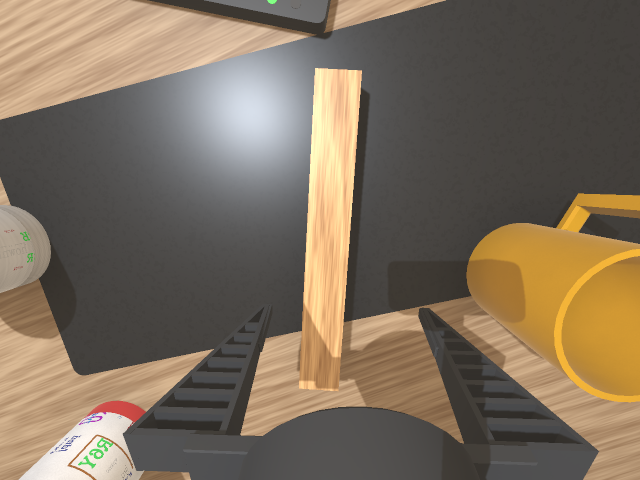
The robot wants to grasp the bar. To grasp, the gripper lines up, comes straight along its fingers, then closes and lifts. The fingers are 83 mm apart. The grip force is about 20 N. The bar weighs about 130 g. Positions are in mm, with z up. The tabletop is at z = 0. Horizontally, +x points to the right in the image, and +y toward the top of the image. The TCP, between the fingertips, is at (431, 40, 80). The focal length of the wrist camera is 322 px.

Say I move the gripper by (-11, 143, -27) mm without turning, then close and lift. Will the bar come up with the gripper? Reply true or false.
false

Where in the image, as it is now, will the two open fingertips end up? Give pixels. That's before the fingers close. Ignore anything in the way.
(256, 58) and (399, 58)

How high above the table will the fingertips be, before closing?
53 mm

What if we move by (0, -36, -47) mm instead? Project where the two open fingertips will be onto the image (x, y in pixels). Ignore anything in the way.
(284, 330) and (398, 333)

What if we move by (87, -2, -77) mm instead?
(397, 276) and (502, 278)

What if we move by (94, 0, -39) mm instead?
(419, 288) and (543, 291)

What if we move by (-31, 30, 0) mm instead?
(216, 256) and (365, 259)

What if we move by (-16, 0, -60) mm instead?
(264, 278) and (374, 280)

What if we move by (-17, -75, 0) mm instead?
(248, 424) and (384, 429)

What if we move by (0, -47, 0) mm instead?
(274, 382) and (414, 387)
